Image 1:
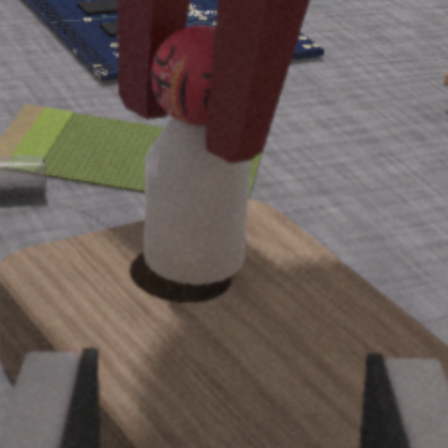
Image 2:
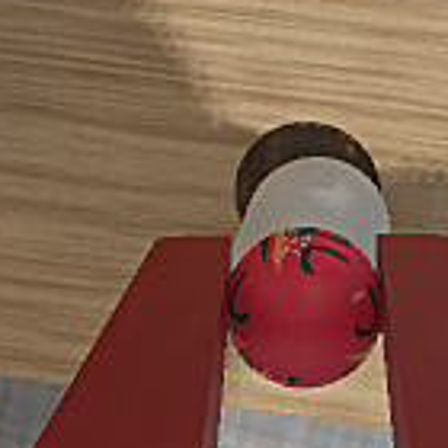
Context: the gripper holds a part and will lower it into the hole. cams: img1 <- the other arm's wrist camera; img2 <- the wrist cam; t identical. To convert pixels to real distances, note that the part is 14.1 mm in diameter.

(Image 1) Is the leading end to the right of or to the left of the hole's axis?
Right

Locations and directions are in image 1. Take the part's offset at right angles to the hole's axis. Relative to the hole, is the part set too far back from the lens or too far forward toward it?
Too far back from the lens, 3 mm.

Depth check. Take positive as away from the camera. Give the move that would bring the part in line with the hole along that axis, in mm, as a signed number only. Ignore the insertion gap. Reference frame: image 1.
-3

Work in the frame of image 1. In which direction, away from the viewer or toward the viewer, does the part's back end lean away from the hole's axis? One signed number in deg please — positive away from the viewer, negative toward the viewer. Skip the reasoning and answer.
-1

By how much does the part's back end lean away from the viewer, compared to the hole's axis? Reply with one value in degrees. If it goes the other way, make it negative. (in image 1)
-1

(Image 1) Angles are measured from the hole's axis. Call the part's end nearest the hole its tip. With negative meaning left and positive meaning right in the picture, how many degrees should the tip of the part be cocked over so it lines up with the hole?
-4°

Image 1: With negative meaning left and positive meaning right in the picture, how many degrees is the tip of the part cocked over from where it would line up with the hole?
4°
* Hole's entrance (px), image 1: [181, 273]
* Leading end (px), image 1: [194, 258]
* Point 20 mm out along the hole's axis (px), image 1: [194, 145]
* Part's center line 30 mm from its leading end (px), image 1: [201, 60]
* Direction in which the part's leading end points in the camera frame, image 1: [-0.02, 0.82, 0.57]
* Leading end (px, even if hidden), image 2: [317, 226]
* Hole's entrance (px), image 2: [307, 192]
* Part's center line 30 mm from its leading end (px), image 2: [303, 314]
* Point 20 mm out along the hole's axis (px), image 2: [291, 255]
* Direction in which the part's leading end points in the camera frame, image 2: [0.04, -0.14, 0.99]
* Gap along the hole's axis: 1 mm
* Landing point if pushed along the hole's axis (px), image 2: [318, 223]
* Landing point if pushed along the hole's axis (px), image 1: [193, 263]

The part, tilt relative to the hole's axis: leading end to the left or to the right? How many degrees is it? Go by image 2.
0°

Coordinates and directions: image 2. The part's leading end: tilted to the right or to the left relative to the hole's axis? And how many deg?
0°
